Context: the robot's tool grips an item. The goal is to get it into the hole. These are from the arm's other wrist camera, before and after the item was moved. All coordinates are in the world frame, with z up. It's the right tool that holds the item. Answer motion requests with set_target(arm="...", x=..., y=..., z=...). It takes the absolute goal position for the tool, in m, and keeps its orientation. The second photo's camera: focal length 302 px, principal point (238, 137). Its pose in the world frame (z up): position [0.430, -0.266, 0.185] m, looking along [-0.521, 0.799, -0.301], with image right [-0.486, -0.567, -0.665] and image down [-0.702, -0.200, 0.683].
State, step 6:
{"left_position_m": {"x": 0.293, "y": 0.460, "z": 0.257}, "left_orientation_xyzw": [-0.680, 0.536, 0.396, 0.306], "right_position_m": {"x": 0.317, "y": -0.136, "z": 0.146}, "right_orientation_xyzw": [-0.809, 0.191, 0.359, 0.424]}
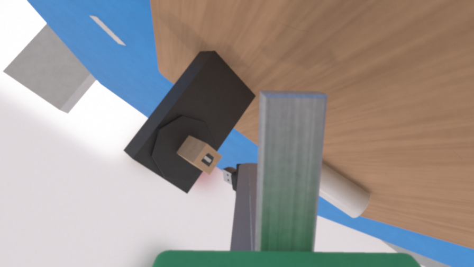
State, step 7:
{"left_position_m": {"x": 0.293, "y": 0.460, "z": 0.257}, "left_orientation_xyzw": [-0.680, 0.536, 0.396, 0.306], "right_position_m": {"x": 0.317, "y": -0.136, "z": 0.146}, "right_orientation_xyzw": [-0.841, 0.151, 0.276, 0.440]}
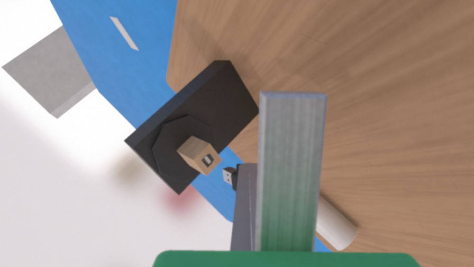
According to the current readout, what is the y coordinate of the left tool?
0.460 m
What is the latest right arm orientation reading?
[-0.841, 0.151, 0.276, 0.440]
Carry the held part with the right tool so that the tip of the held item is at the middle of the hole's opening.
set_target(arm="right", x=0.316, y=-0.108, z=0.144)
